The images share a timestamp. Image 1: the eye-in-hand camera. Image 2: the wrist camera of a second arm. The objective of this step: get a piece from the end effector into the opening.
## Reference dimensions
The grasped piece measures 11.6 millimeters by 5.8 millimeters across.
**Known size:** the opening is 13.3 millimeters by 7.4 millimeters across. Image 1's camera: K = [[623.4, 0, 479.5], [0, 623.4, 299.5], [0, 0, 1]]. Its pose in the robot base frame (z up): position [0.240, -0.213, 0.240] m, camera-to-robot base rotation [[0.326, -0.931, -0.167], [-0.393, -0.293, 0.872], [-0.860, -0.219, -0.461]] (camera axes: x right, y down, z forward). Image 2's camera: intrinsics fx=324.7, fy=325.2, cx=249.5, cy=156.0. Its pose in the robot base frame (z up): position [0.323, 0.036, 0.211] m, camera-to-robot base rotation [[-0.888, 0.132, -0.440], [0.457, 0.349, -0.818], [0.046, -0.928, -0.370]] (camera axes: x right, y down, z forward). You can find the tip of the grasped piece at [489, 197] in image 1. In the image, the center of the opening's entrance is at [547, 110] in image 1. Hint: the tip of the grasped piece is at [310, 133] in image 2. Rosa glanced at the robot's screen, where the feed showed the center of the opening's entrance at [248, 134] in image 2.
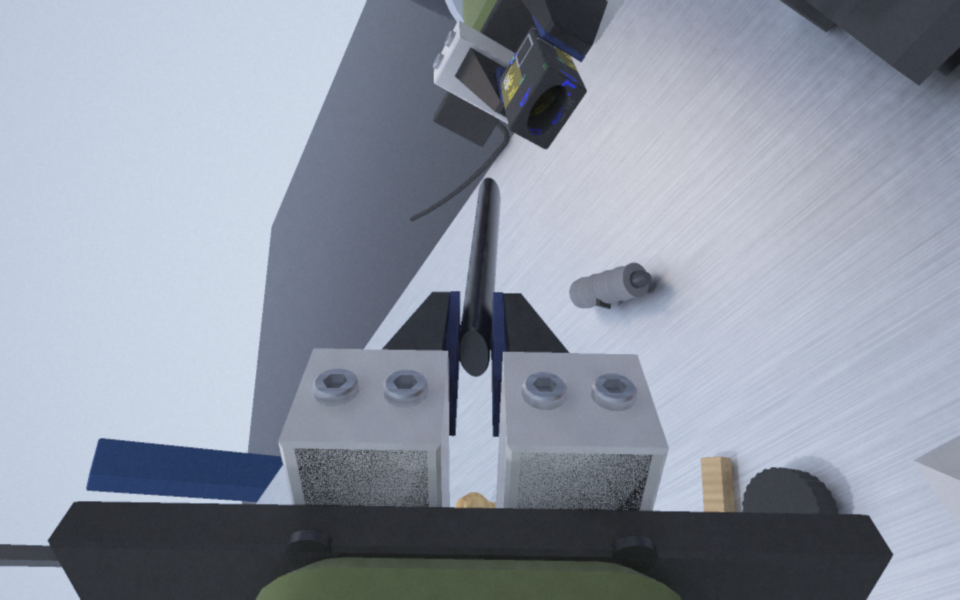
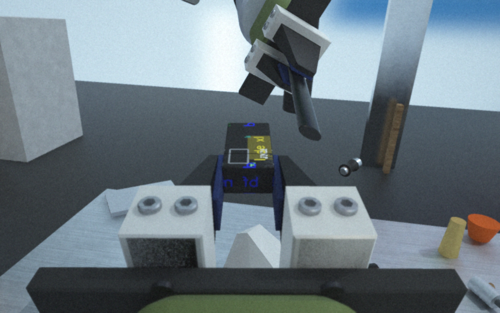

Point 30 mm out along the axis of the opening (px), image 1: [567, 170]
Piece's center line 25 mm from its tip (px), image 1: [484, 249]
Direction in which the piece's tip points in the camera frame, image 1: [0.06, -0.59, 0.80]
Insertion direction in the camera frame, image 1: [-0.04, -0.63, 0.78]
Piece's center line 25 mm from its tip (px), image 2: [303, 104]
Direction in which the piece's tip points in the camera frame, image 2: [-0.01, 0.63, -0.78]
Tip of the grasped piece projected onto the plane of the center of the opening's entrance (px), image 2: [310, 134]
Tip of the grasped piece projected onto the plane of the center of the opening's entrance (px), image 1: [489, 196]
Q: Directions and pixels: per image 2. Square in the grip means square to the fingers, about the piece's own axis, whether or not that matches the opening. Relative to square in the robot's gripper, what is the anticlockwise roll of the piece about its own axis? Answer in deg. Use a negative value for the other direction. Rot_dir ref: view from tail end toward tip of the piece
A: 4
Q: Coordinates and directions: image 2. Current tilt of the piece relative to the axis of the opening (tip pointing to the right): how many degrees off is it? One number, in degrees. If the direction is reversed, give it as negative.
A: -2
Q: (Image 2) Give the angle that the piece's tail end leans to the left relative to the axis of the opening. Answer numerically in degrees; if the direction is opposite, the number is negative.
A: -2
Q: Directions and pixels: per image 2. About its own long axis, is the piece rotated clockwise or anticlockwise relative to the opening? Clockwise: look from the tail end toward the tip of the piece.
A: Anticlockwise
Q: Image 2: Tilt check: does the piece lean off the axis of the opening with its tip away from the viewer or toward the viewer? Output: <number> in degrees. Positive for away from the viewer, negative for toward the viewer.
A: 6
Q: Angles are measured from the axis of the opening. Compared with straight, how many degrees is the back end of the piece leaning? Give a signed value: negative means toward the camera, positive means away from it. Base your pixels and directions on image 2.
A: -6°
